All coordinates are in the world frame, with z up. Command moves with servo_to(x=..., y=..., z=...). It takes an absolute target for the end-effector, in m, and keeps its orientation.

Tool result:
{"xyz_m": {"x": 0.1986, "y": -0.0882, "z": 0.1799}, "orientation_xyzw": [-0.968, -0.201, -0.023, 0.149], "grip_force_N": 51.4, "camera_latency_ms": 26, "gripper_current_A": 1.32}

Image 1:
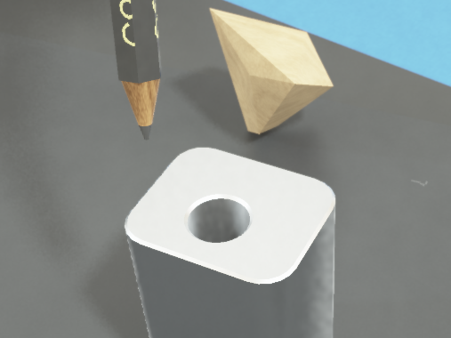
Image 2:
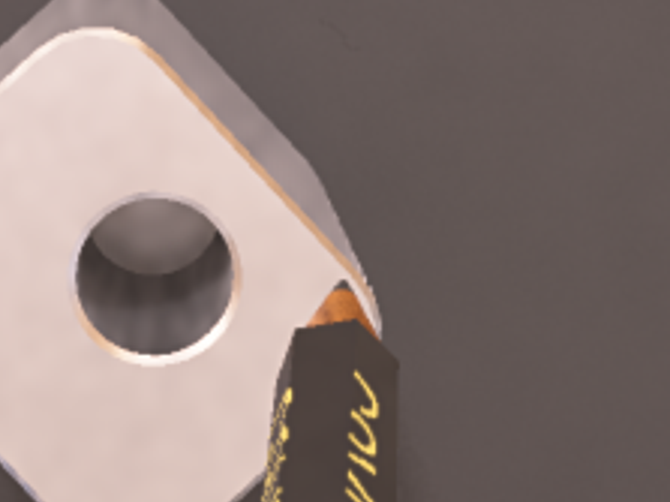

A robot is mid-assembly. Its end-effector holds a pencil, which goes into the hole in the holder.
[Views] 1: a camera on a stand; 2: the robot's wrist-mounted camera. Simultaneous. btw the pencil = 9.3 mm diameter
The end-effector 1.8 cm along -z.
servo_to(x=0.1986, y=-0.0882, z=0.1619)
